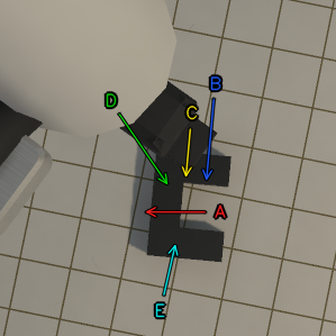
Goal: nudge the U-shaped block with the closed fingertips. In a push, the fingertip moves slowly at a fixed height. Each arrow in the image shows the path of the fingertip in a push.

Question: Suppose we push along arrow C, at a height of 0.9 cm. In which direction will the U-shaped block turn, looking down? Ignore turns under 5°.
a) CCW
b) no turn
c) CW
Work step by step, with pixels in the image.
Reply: The push goes from (190, 128) to (186, 175).
In the image, it goes mostly down.
The center of mass is at (183, 205).
The push's line passes through the center of mass.
Pushing down, through the center of mass, slides it with almost no turn.
Answer: b
